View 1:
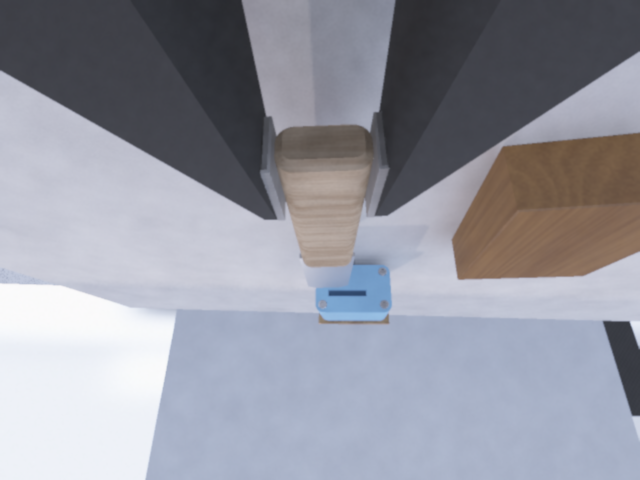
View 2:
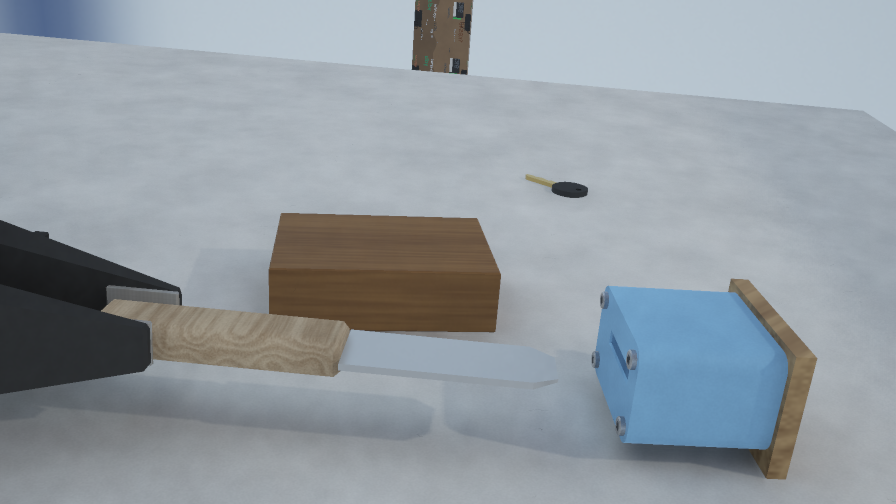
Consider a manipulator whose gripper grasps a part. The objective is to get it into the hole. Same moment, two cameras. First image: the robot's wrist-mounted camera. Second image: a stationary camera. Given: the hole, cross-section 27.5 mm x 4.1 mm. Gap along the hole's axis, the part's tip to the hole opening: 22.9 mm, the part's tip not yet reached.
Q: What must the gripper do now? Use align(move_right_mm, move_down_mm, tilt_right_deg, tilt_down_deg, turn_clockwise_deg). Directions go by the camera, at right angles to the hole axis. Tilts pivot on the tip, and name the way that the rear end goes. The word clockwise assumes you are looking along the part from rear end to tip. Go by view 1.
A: align(12.5, -0.3, -4, -1, 2)
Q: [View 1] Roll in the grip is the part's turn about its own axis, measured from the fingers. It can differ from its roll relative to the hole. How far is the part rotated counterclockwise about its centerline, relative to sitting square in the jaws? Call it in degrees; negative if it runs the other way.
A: 0
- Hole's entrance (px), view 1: (347, 293)
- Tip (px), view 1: (328, 286)
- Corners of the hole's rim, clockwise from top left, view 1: (328, 290), (366, 290), (366, 295), (328, 295)
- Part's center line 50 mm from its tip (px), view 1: (327, 266)
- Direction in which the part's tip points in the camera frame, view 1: [0.03, 0.36, 0.93]
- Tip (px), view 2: (556, 369)
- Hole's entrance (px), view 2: (618, 356)
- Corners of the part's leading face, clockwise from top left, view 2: (554, 357), (558, 379), (557, 382), (554, 360)
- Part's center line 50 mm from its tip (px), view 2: (401, 354)
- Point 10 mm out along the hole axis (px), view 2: (589, 354)
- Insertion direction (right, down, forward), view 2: [1.00, 0.05, 0.04]
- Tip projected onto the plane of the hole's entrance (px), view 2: (626, 373)
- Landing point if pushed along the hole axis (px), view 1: (330, 293)
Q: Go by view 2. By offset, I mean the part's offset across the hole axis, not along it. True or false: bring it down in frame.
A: False
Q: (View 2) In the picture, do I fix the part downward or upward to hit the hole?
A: Fix it upward in the picture.
